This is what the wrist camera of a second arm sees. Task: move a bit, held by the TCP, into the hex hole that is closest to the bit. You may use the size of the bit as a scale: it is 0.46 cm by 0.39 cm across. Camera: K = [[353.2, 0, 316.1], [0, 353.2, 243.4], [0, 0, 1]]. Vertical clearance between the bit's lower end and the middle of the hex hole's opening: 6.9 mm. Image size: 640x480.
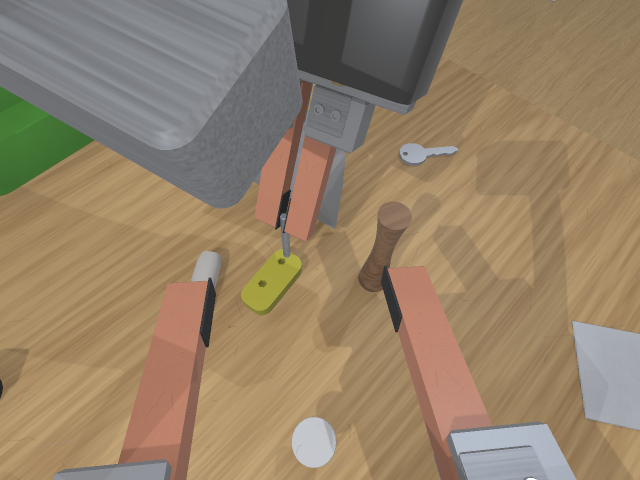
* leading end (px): (286, 254)
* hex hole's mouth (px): (281, 260)
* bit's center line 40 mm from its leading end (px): (284, 217)
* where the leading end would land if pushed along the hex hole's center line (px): (287, 259)
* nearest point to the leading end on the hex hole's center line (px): (280, 256)
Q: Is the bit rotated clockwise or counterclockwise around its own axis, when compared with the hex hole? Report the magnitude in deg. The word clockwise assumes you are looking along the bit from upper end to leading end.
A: Hard to tell from this view: somewhere between 22.0 deg clockwise and 16.0 deg counterclockwise. A closer look or another angle would help.
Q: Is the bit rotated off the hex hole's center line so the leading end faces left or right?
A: left
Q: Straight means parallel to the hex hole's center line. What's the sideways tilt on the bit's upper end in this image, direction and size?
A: Right, 2.6°
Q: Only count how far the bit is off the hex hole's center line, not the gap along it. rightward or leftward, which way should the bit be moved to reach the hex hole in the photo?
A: leftward
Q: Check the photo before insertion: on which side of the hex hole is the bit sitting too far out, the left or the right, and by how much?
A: The right, 4.0 mm
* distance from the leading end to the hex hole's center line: 0.40 cm
